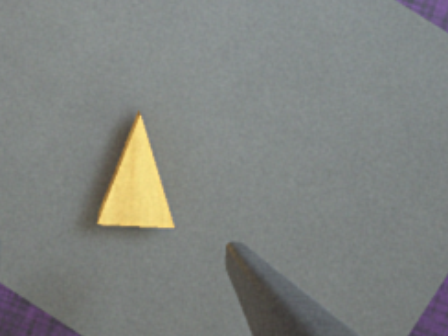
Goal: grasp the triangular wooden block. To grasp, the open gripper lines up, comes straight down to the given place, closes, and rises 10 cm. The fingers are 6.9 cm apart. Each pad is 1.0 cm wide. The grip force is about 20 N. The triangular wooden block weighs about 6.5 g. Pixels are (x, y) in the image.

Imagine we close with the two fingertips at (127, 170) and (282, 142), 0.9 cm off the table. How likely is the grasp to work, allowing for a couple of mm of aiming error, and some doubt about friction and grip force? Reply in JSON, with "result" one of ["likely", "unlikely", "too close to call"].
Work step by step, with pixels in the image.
Way in: a finger hits the triangular wooden block at (128, 181).
Answer: {"result": "unlikely"}
